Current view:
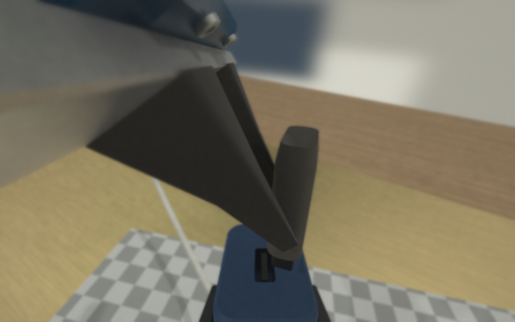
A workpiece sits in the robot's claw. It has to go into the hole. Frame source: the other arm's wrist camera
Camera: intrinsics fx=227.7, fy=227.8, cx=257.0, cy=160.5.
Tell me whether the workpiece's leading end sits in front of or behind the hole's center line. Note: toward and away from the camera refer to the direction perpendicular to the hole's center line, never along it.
in front
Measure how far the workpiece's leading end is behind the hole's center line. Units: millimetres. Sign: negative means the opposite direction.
-4.3
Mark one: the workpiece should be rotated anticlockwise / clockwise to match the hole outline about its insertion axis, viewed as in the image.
anticlockwise
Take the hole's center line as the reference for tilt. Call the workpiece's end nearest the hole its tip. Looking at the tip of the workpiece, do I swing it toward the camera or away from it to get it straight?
Toward
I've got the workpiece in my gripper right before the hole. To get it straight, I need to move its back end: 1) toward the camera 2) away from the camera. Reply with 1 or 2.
2
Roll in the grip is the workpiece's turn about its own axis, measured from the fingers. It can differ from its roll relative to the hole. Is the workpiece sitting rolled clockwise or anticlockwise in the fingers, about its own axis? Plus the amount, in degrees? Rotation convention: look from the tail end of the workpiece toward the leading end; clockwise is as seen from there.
clockwise, 15.9°
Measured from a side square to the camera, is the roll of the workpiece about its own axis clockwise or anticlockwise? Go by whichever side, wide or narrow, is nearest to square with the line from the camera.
clockwise
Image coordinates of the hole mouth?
(264, 263)
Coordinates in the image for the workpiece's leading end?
(285, 249)
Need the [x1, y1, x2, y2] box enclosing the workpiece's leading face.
[270, 231, 298, 272]
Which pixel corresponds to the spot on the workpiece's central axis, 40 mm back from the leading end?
(299, 147)
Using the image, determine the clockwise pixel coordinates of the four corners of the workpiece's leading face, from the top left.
(280, 231), (298, 235), (292, 272), (270, 266)
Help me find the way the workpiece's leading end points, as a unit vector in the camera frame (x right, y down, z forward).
[-0.05, 0.90, 0.42]
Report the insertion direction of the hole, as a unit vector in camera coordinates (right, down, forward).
[0.00, 0.95, 0.32]
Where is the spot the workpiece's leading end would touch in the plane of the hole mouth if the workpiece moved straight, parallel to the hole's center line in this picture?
(284, 273)
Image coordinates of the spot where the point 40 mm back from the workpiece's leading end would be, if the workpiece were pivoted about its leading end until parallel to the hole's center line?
(290, 143)
